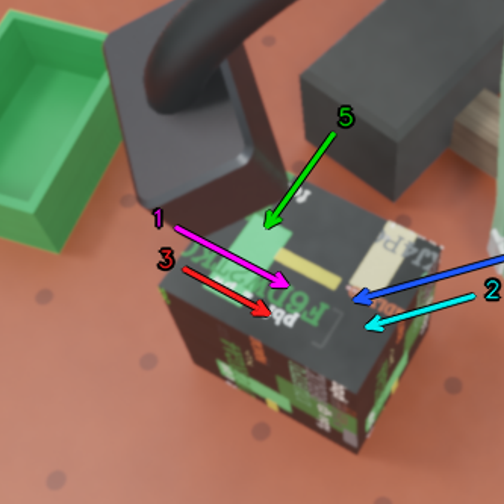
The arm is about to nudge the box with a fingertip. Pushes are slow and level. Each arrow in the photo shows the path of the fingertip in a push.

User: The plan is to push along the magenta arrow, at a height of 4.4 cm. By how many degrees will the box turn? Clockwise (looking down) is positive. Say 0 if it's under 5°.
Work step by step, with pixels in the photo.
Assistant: The push goes from (176, 228) to (285, 285).
In the photo, it goes mostly right.
The center of mass is at (307, 310). Projected to the push's height, it's at (306, 299).
The push's line passes through the center of mass.
Pushing right, through the center of mass, slides it with almost no turn.
Answer: 0
